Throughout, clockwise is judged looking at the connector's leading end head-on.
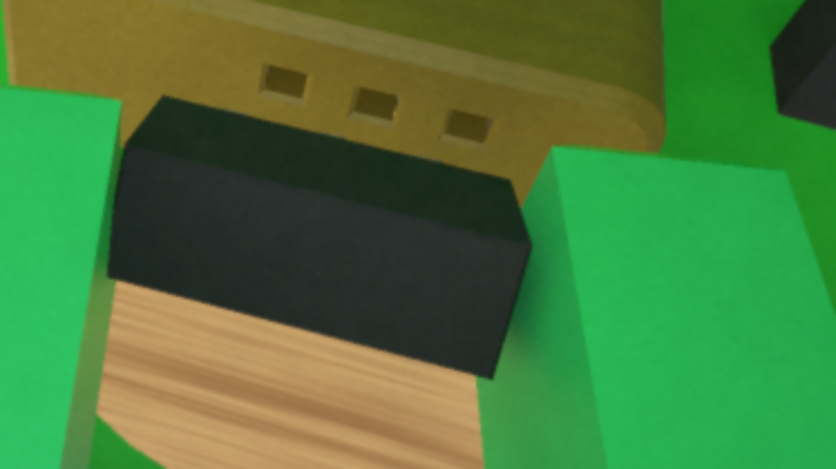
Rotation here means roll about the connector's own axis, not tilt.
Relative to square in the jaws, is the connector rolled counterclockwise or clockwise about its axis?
Counterclockwise

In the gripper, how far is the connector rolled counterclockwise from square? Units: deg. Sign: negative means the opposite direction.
6
